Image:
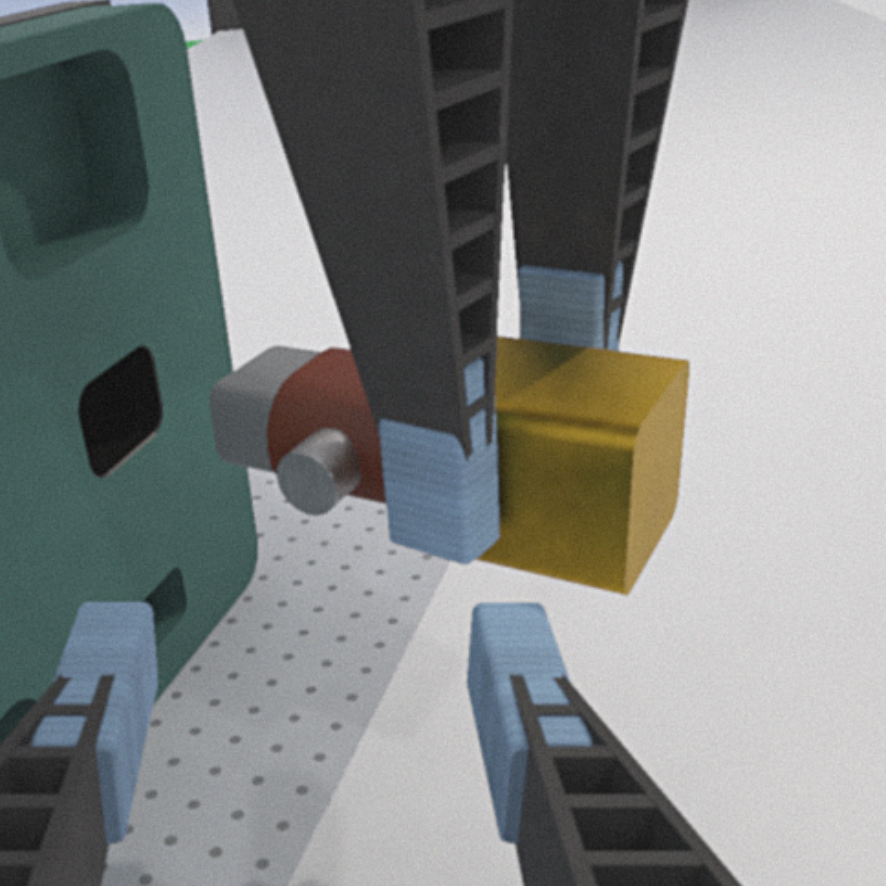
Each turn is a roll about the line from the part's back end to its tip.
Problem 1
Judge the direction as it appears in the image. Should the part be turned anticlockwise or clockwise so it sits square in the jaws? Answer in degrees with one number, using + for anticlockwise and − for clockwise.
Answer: 0.1
